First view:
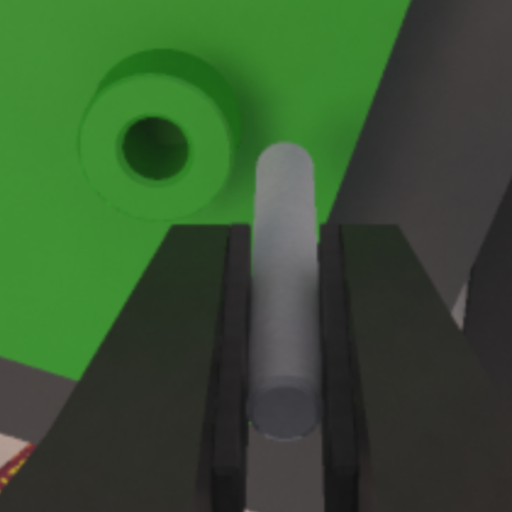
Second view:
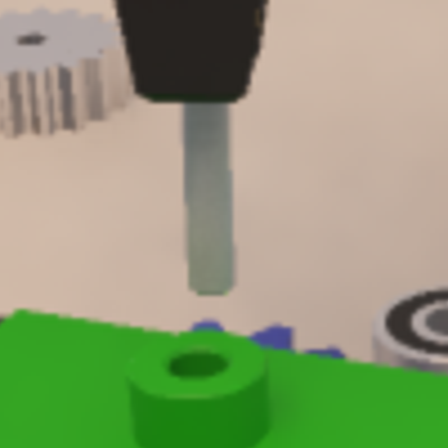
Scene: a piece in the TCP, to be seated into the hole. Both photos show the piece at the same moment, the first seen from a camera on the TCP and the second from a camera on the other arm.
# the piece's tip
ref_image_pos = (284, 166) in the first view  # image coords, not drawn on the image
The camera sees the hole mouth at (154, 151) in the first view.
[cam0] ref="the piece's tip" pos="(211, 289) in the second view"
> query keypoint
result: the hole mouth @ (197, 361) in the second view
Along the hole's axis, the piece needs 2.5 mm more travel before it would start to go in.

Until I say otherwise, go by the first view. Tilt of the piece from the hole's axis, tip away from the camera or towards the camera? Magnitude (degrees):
0°
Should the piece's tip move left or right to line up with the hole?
Left
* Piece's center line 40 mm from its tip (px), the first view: (284, 372)
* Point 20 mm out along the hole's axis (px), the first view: (122, 230)
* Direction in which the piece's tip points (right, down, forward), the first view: [0.00, -0.48, 0.88]
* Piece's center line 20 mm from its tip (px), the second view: (206, 132)
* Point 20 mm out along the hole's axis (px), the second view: (185, 204)
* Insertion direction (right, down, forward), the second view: [0.02, 0.91, 0.42]
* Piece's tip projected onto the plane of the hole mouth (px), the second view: (213, 307)
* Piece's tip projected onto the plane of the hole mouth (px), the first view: (286, 157)
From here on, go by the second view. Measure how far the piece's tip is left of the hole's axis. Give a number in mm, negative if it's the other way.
-2
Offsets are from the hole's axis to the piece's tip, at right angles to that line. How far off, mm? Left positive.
-2 mm
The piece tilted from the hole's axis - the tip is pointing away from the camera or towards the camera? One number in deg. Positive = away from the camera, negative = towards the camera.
-3
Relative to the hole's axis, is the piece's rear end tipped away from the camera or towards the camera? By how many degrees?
Away, 3°
